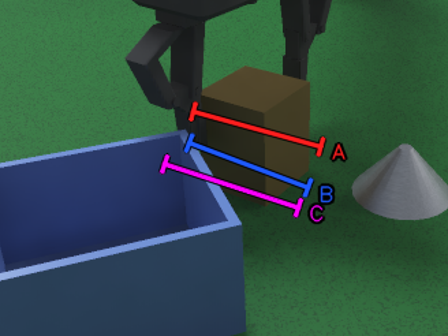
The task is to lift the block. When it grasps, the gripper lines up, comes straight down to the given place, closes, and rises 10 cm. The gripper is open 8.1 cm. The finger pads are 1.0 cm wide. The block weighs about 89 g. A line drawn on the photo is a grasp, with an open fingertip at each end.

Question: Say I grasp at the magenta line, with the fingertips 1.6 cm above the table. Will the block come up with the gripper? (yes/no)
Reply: no
